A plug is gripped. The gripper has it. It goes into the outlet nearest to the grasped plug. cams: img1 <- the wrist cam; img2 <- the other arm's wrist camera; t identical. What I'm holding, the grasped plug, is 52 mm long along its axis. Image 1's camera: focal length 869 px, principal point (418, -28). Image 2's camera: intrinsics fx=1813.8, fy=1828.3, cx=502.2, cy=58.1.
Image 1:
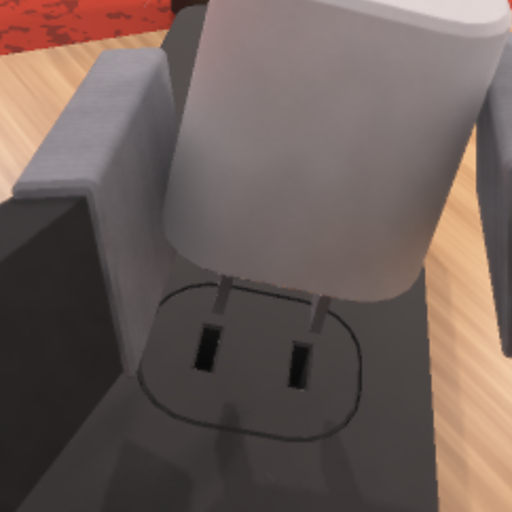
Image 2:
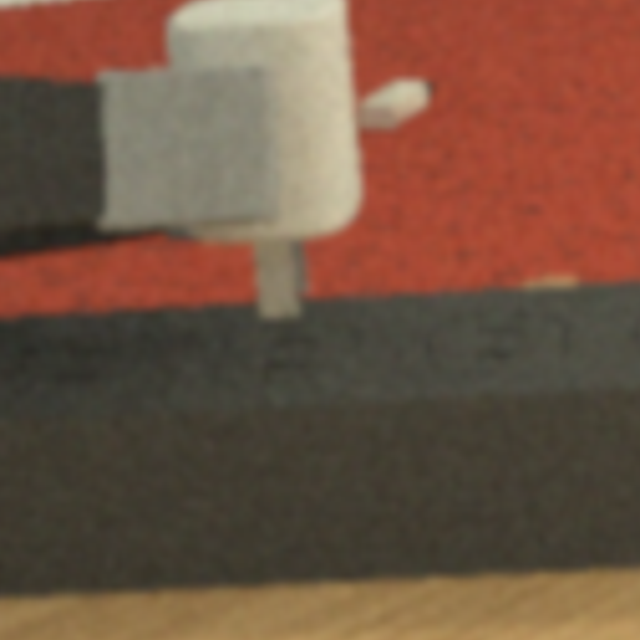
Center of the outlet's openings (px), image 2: (289, 353)
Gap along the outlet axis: 8.7 mm
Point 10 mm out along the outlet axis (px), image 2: (284, 297)
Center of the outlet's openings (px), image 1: (254, 356)
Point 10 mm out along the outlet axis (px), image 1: (271, 300)
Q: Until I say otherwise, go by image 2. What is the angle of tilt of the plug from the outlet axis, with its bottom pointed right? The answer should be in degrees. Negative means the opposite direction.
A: 0
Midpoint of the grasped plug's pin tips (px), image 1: (268, 307)
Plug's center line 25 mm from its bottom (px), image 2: (272, 164)
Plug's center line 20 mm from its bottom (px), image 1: (304, 186)
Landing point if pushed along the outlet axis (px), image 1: (254, 355)
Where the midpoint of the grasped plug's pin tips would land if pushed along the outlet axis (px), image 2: (290, 353)
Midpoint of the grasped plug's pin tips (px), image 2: (285, 305)
